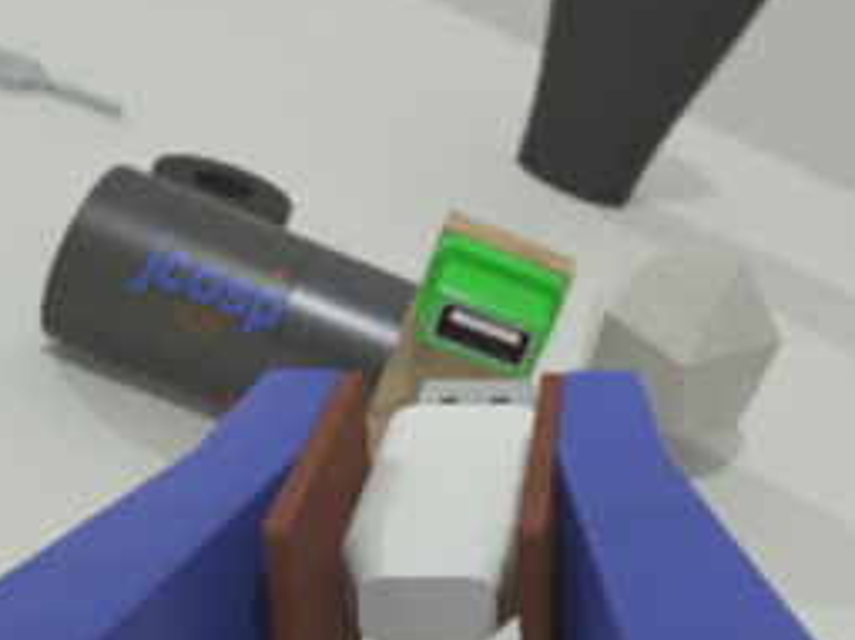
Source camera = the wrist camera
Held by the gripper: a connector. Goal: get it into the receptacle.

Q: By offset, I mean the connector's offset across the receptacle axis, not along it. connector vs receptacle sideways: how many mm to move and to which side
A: 1.4 mm, left
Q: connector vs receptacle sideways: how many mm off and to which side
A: 1.4 mm, right
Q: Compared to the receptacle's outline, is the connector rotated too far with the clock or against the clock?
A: against
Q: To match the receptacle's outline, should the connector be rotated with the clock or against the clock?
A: with
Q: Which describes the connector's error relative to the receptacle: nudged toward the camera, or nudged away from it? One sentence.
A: It's nudged toward the camera.
